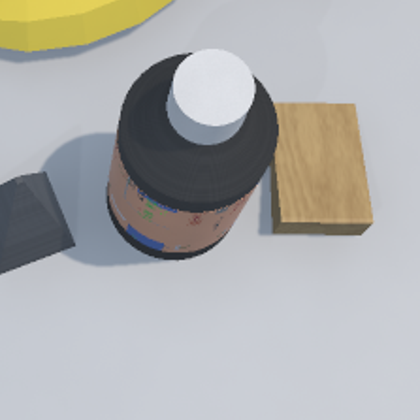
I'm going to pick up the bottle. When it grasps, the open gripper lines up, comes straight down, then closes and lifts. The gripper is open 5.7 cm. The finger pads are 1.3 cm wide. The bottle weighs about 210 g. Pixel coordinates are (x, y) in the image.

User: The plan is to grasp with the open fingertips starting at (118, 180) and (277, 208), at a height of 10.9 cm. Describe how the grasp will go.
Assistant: The fingers miss it, and close on air.
